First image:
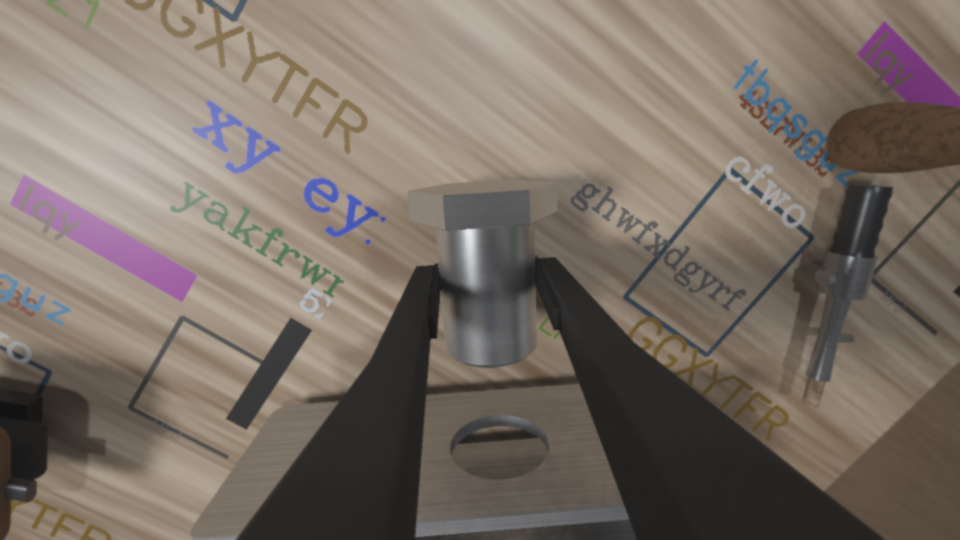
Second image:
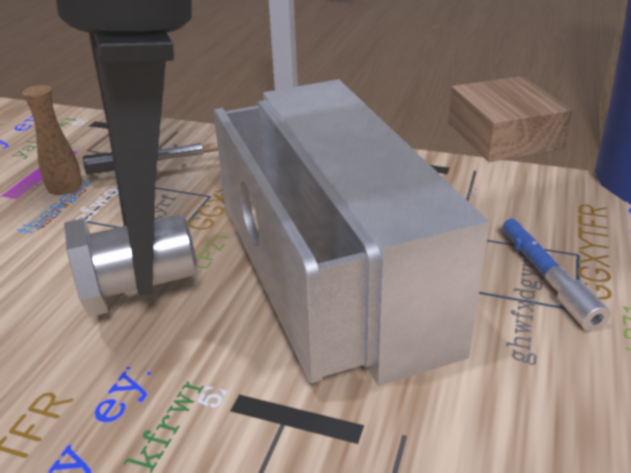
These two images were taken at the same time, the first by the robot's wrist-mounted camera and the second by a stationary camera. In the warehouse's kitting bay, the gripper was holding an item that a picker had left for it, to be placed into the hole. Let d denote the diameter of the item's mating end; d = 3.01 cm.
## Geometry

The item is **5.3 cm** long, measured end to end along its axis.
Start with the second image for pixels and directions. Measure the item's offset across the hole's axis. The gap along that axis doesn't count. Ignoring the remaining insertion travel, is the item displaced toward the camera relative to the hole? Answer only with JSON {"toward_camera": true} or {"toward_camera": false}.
{"toward_camera": false}
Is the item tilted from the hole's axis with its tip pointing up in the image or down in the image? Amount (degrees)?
up, 0.2°
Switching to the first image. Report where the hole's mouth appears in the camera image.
(499, 444)
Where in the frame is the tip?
(491, 349)
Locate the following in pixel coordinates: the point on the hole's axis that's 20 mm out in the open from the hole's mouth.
(496, 390)
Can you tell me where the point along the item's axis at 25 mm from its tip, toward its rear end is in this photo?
(487, 276)
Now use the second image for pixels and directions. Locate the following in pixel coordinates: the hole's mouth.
(249, 213)
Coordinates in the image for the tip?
(190, 243)
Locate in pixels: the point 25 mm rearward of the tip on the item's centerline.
(138, 255)
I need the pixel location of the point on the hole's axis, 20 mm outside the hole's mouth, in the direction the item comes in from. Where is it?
(208, 222)
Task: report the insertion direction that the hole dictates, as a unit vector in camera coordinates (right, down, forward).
[0.94, -0.22, 0.26]
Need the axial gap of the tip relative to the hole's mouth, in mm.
30 mm
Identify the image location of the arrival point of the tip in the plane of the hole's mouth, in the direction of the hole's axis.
(251, 229)
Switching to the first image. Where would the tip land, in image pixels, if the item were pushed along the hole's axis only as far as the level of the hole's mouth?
(495, 427)
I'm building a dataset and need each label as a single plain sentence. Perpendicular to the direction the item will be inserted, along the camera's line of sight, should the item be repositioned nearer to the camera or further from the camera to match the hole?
It should be repositioned nearer to the camera.
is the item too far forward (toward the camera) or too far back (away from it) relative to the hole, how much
too far back, 9 mm
